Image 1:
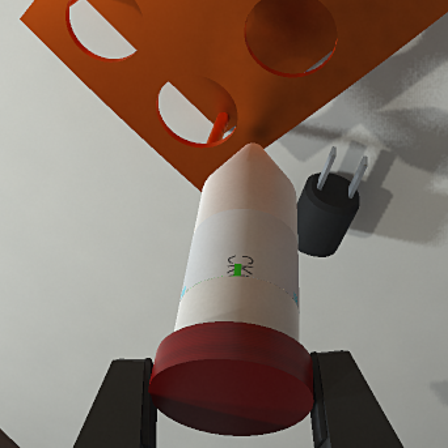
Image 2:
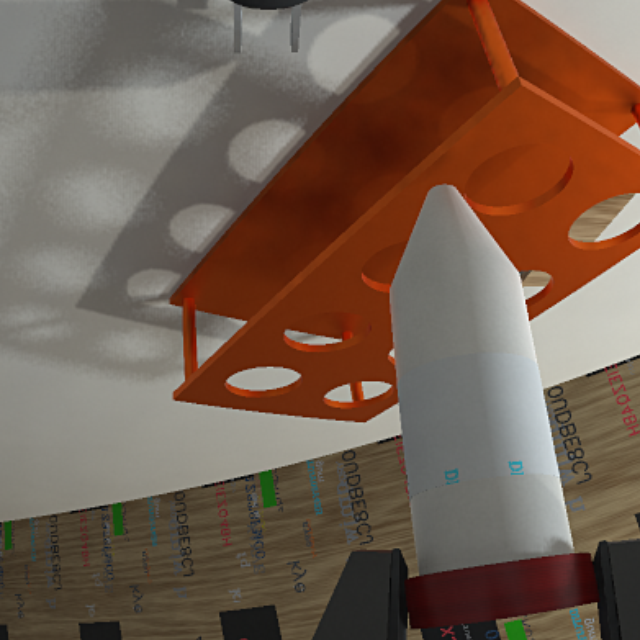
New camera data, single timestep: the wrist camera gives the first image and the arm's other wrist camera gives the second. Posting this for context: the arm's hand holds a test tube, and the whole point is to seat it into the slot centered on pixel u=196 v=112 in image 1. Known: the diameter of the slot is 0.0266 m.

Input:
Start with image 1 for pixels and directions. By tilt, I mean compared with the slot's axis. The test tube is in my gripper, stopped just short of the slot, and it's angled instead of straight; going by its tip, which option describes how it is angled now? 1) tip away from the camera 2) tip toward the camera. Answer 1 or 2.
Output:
1
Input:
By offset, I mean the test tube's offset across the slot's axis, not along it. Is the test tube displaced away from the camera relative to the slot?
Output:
Yes
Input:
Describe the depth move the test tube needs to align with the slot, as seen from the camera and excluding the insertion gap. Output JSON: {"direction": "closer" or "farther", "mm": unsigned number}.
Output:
{"direction": "closer", "mm": 3}
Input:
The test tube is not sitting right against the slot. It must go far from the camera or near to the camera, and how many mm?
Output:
Near to the camera, by 3 mm.
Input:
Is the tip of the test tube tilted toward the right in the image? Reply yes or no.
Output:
no
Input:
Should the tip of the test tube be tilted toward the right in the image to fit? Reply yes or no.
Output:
yes
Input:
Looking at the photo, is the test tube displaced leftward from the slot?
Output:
No
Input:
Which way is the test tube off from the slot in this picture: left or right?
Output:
right
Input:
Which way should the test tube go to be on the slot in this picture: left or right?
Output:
left
